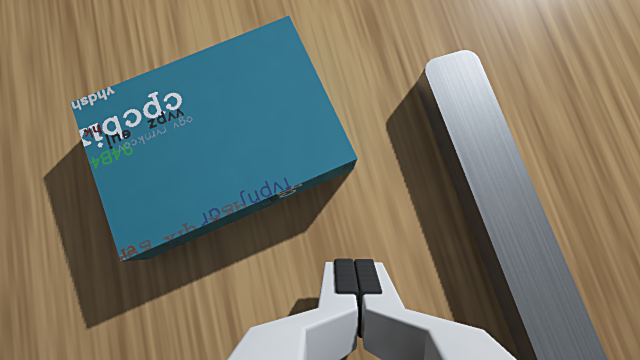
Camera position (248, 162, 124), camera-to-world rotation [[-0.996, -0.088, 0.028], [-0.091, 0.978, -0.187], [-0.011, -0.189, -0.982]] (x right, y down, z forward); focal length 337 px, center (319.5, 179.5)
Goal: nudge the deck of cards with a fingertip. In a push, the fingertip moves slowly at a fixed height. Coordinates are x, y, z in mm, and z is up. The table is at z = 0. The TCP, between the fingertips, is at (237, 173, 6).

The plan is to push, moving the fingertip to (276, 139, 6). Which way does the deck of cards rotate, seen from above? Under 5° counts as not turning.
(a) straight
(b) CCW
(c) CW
a

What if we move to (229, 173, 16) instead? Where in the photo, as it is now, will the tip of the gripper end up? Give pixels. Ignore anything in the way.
(379, 285)

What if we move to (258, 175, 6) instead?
(288, 280)

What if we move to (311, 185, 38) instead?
(56, 314)
